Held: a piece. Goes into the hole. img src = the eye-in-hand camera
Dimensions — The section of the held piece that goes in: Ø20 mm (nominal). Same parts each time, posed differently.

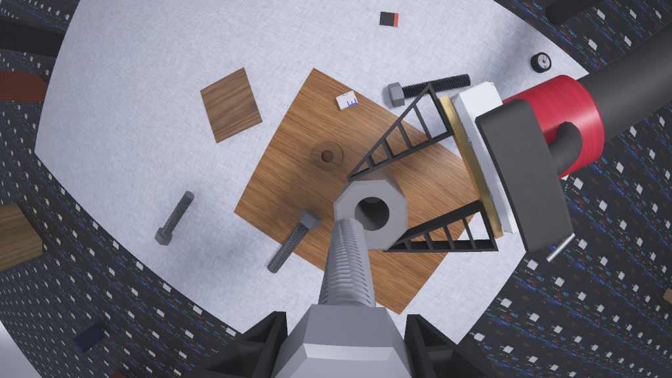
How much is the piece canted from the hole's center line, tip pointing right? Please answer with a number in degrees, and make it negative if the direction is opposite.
-4

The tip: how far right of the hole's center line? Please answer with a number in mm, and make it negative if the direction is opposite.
-11.9
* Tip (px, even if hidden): (348, 233)
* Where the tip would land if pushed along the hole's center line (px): (348, 233)

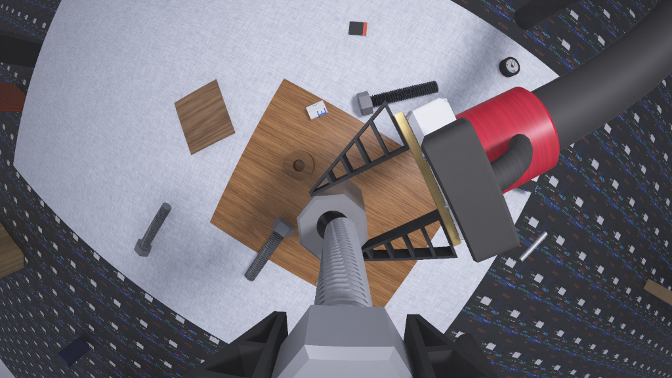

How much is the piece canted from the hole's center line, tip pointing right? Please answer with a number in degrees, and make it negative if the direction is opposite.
-2

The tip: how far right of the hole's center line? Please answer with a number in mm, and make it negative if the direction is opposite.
5.5
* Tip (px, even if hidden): (341, 232)
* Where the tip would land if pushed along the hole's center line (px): (341, 228)

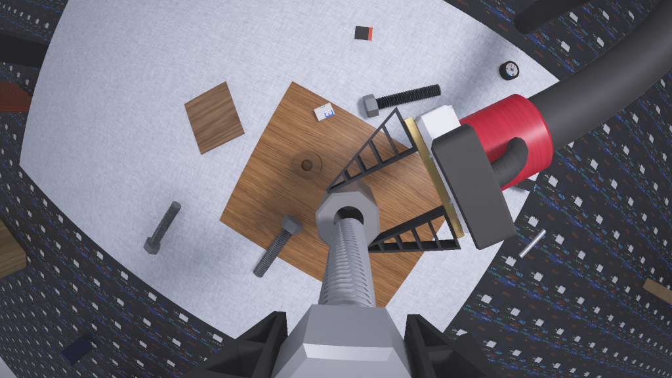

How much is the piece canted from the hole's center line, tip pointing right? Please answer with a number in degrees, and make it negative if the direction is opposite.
0

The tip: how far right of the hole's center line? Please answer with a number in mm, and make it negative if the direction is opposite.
0.2
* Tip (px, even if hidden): (348, 233)
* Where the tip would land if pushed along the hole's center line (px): (349, 221)

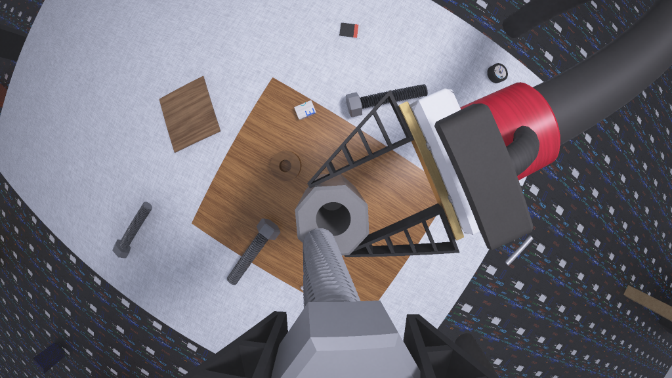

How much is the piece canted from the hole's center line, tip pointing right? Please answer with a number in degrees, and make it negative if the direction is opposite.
-5

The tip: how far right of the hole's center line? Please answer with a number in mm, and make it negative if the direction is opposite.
-8.1
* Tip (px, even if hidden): (319, 243)
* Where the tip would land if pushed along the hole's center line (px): (319, 243)
